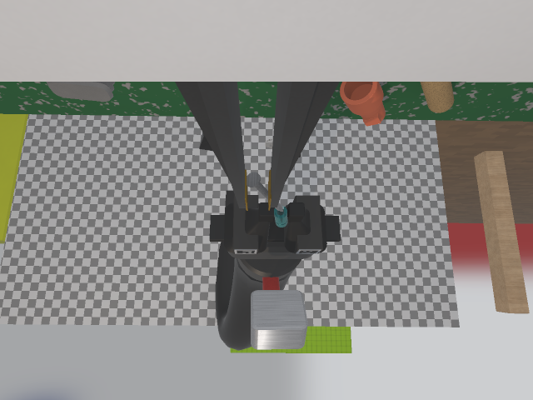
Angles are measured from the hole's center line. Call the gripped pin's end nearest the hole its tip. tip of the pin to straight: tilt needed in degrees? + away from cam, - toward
+10°

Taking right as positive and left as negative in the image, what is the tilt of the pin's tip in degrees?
19°

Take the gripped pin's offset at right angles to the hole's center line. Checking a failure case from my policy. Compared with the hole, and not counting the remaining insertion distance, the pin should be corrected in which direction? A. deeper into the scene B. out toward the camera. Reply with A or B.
A

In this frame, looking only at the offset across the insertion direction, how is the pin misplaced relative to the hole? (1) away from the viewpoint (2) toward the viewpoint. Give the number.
2

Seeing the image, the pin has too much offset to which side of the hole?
The right
